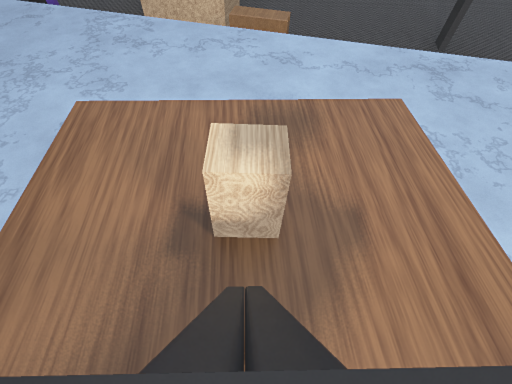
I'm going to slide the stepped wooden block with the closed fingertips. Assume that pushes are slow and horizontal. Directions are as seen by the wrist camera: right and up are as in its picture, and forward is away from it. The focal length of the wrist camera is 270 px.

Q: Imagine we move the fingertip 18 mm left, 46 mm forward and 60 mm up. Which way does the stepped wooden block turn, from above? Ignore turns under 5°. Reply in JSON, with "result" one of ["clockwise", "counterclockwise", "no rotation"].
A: {"result": "clockwise"}

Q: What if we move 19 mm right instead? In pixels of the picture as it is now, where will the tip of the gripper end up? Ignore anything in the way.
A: (291, 290)

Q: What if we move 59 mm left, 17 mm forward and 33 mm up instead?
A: (119, 206)

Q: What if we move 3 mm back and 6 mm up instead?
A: (243, 277)

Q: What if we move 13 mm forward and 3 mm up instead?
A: (246, 273)
